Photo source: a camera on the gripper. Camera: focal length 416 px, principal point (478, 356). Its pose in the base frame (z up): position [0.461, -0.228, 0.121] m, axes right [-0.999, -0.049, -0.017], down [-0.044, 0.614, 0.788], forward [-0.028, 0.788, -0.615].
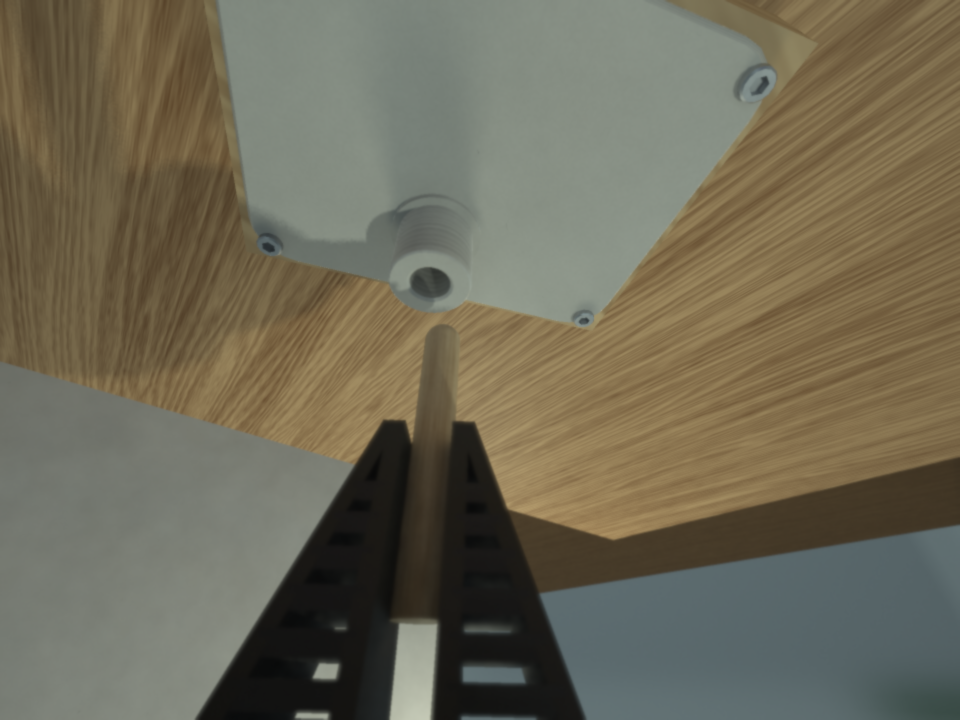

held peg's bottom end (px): (443, 328)
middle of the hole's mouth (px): (429, 285)
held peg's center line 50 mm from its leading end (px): (422, 562)
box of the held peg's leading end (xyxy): [436, 323, 451, 333]
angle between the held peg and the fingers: 0°
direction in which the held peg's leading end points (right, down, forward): [0.02, -0.79, 0.62]
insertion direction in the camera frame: [0.02, -0.79, 0.62]
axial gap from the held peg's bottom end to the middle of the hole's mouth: 12 mm
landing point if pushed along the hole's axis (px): (447, 292)
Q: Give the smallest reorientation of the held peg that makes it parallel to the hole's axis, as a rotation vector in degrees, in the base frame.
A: [0, 0, 0]
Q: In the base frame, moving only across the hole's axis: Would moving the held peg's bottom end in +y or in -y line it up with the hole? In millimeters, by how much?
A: -y, 2 mm
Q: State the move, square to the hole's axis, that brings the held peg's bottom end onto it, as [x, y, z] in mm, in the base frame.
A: [4.2, -2.3, 0.0]
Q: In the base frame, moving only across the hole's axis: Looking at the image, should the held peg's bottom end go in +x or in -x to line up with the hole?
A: +x
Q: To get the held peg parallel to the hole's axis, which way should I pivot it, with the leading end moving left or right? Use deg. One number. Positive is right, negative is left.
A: 0
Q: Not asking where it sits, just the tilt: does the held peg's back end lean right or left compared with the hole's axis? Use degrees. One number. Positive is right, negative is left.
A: 0
